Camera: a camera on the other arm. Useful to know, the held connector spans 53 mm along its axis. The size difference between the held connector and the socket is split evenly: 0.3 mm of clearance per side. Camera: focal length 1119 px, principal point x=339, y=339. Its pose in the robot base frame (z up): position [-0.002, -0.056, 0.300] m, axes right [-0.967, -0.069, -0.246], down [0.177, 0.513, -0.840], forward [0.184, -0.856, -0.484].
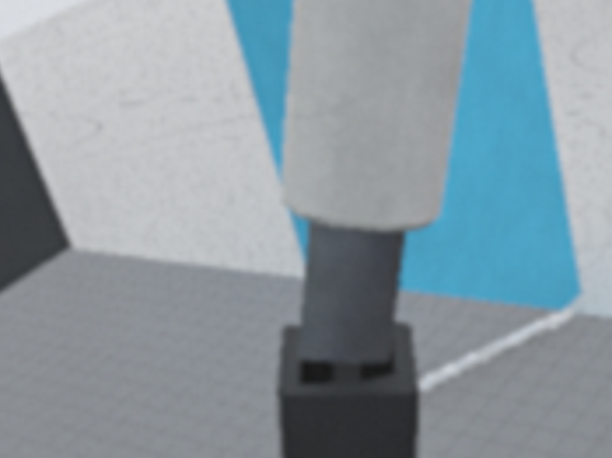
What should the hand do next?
Swing the held connector's tail end 7° left, pivoting on its tip. Turn it 3° counterclockwise, as seen from its tail end. Move the held connector 2.1 mm farther from the camera. Then slide it straight in.

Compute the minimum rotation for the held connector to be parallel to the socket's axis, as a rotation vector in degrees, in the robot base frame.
[-1, 7, 0]

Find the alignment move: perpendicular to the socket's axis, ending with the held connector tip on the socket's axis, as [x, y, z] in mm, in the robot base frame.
[0.0, -2.1, -0.1]

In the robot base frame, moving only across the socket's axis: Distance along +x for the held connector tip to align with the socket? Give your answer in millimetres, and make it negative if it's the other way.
0.0

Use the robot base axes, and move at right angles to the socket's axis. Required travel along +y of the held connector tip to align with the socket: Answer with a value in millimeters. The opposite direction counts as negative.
-2.1

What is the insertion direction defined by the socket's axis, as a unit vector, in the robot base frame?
[0.22, 0.04, -0.97]

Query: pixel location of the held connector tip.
x=345, y=341

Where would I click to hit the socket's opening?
x=347, y=356

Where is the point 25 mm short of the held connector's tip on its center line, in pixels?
x=378, y=32

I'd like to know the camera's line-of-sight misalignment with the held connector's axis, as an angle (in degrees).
62°

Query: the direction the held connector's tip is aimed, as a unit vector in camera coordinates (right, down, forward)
[-0.09, 0.88, 0.47]

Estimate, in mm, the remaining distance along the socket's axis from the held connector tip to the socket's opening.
2.6 mm

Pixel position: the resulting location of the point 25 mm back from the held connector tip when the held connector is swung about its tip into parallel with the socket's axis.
x=338, y=31

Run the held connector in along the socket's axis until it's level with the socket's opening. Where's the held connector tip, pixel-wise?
x=345, y=369
